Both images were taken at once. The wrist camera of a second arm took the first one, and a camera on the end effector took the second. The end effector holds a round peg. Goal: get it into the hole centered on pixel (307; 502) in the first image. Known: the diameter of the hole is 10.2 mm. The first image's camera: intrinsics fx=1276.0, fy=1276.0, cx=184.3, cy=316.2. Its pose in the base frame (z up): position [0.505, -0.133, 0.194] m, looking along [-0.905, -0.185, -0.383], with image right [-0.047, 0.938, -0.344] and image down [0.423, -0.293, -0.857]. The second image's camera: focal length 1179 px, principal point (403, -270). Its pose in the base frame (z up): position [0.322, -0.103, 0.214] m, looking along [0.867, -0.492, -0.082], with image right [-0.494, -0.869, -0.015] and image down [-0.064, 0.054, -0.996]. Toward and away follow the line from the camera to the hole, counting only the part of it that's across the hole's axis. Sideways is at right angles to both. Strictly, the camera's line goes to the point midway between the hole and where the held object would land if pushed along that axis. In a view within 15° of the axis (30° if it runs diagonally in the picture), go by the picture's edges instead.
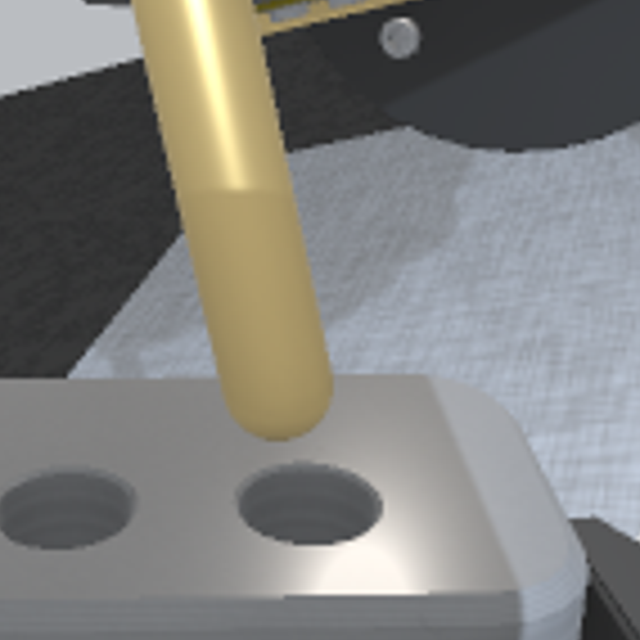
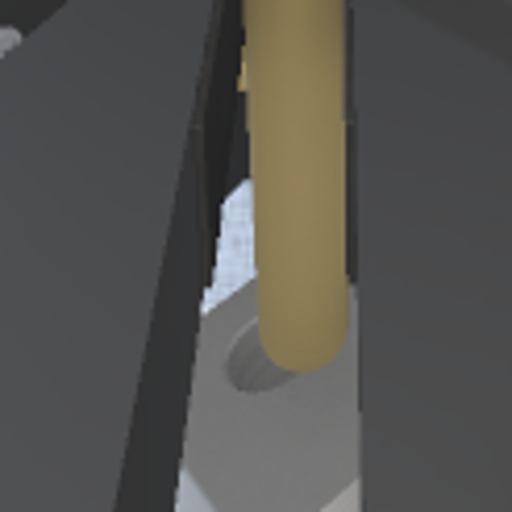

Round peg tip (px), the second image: (304, 355)
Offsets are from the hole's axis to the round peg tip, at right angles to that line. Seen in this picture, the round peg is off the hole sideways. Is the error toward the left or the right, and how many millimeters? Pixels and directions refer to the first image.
Toward the left, 1.6 mm
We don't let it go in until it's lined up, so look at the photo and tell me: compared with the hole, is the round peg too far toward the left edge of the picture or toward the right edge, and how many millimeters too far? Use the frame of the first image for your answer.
Toward the left edge, 1.6 mm
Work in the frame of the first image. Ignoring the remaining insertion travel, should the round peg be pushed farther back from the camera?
No.
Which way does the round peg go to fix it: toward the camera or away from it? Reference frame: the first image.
Toward the camera, 6.1 mm.
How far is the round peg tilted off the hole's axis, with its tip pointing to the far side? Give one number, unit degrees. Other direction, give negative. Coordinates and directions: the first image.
-12.5
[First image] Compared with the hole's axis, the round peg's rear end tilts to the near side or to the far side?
Far side
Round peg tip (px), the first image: (289, 436)
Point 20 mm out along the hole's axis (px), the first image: (318, 248)
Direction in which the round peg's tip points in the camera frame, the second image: [0.00, 0.95, 0.32]
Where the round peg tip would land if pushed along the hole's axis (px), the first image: (288, 458)
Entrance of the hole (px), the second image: (274, 346)
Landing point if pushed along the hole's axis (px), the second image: (311, 371)
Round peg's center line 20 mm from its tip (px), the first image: (232, 183)
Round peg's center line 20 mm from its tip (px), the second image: (299, 181)
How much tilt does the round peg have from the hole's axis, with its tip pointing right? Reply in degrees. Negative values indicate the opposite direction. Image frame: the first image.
14.0
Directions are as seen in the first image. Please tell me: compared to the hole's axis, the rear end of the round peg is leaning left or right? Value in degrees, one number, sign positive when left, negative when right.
14.0
